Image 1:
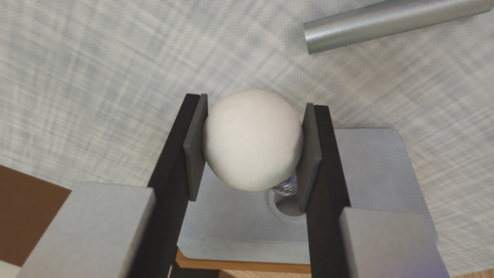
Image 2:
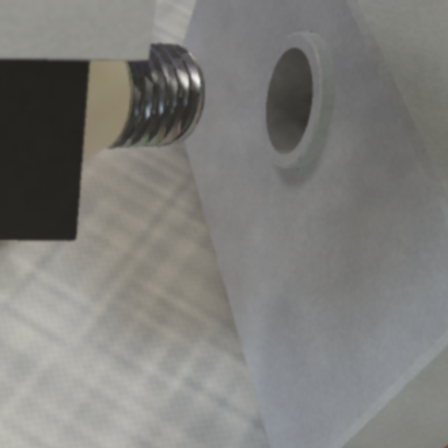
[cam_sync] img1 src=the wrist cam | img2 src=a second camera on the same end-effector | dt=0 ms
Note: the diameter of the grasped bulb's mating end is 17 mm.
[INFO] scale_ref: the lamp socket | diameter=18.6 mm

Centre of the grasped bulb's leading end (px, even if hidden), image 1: [287, 176]
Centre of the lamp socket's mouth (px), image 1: [293, 198]
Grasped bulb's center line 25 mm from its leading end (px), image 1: [265, 153]
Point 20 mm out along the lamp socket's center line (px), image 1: [294, 174]
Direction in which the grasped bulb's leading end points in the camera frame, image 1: [0.42, 0.41, 0.81]
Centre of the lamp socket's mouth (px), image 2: [288, 102]
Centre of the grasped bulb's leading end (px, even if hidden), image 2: [173, 96]
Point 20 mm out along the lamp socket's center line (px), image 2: [184, 101]
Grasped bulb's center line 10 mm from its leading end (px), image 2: [128, 96]
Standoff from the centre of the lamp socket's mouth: 24 mm
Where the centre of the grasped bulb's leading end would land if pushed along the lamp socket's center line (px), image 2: [301, 97]
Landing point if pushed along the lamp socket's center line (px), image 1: [286, 206]
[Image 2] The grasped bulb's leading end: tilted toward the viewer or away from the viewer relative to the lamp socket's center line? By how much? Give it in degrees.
24.5° away
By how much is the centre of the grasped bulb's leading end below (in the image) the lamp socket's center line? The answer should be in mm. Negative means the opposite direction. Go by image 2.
-1
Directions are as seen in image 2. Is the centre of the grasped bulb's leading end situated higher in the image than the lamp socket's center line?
Yes
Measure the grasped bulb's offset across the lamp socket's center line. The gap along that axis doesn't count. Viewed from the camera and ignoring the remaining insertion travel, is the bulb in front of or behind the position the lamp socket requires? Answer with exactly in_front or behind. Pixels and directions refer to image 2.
in_front
